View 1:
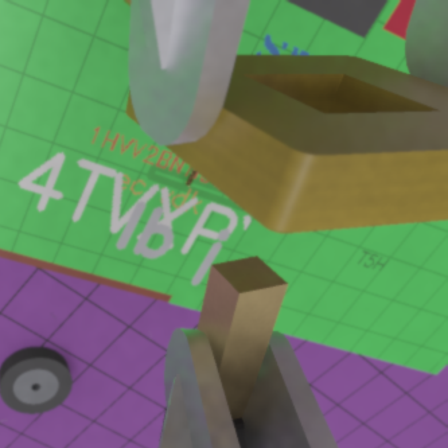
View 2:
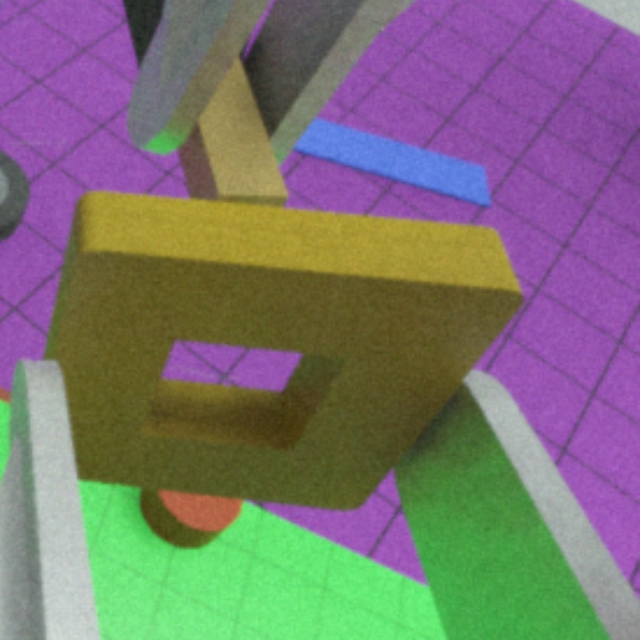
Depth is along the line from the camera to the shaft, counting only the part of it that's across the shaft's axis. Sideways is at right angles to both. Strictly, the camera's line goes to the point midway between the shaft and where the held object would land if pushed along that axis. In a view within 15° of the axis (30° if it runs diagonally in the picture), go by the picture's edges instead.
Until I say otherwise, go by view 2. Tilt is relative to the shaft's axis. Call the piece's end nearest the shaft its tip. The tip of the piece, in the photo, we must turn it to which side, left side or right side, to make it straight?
left

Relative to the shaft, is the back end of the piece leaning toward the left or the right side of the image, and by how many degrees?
Toward the left side, 5 degrees

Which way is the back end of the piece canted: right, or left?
It's canted left.

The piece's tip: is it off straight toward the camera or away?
Away, by 3°.

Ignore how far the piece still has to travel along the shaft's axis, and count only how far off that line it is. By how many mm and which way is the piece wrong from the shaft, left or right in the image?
5 mm left

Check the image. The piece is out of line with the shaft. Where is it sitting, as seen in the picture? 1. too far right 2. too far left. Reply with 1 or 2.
2
